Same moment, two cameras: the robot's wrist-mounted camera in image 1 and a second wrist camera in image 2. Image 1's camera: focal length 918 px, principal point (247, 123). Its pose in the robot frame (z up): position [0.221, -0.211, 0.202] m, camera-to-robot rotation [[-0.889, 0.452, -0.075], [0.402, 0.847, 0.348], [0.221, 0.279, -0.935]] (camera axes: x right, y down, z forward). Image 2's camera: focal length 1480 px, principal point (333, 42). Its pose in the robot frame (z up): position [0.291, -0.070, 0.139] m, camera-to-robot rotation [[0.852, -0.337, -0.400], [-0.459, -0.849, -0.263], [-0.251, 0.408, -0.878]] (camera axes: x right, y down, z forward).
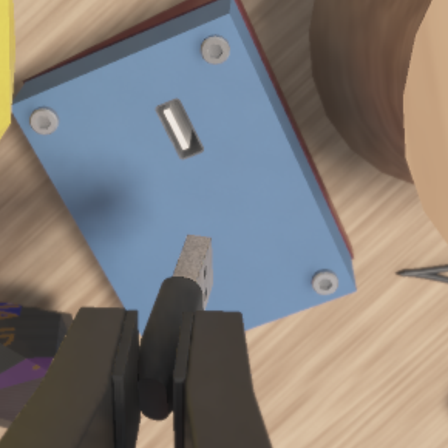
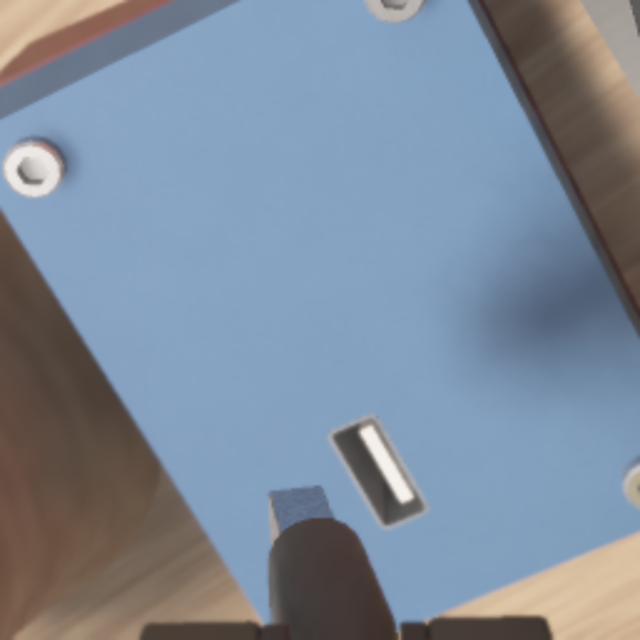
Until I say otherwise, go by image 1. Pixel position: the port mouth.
(179, 129)

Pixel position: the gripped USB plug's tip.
(200, 258)

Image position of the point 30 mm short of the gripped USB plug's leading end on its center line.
(154, 393)

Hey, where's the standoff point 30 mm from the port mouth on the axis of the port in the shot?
(165, 196)

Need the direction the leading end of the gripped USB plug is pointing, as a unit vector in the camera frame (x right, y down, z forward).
[0.20, -0.59, 0.79]

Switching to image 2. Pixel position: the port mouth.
(378, 472)

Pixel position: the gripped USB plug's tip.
(299, 559)

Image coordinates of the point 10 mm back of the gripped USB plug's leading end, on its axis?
(315, 613)

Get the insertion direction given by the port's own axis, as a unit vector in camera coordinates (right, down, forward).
[0.02, -0.31, 0.95]

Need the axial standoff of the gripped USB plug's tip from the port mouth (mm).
30.3 mm

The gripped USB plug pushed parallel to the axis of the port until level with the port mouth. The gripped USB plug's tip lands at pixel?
(312, 367)

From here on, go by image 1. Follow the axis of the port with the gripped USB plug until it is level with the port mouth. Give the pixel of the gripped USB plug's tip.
(209, 184)

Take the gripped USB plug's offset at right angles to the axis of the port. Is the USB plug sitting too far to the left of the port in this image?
No

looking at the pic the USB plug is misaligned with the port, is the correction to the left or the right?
to the left

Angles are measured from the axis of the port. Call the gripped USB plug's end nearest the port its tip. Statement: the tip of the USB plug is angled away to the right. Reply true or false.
true

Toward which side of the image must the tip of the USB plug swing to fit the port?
Left

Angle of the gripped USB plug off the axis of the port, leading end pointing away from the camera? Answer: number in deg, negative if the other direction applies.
-15.5

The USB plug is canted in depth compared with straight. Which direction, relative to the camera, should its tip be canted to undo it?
Away from the camera

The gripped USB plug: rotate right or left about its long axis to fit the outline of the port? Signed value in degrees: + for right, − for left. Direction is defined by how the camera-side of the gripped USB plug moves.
-25.0

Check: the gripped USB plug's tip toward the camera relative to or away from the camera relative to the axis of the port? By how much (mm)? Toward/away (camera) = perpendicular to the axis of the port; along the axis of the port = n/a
away, 11.4 mm

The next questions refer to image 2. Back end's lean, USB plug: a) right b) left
a
